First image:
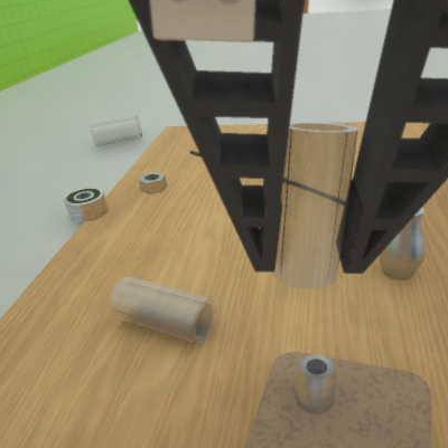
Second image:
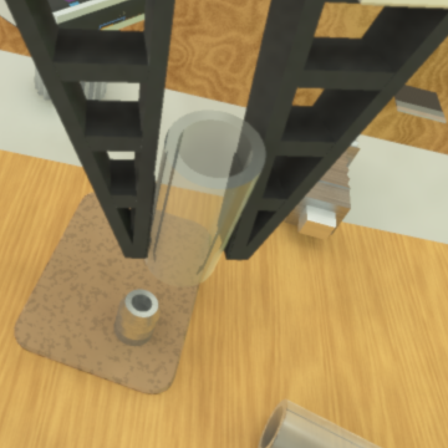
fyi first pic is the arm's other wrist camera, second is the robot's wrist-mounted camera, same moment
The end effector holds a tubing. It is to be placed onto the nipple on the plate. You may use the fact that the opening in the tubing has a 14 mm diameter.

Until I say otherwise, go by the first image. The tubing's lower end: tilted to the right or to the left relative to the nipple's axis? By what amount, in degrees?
3.9° left

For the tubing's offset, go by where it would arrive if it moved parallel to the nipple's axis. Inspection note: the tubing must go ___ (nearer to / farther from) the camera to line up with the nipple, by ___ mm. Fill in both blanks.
Nearer to, 5.8 mm

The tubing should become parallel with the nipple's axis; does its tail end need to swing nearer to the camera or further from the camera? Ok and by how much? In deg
11.3° nearer

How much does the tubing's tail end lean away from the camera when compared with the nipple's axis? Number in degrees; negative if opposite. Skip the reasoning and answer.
11.3

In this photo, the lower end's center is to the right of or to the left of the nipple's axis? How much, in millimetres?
4.7 mm left

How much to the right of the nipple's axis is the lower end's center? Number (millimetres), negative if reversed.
-4.7
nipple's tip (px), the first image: [316, 366]
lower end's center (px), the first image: [304, 274]
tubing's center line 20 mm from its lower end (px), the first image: [311, 207]
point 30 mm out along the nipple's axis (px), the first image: [320, 294]
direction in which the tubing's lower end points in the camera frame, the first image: [-0.03, 0.89, 0.45]
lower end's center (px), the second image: [180, 254]
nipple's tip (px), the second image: [141, 302]
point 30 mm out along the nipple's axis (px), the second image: [162, 240]
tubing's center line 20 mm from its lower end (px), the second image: [194, 210]
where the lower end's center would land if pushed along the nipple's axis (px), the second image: [154, 321]
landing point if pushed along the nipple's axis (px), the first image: [302, 352]
